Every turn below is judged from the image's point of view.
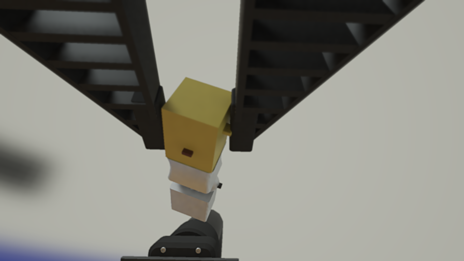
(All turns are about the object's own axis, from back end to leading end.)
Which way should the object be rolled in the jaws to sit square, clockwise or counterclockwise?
counterclockwise
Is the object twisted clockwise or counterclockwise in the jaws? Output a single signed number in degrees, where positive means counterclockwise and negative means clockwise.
-18
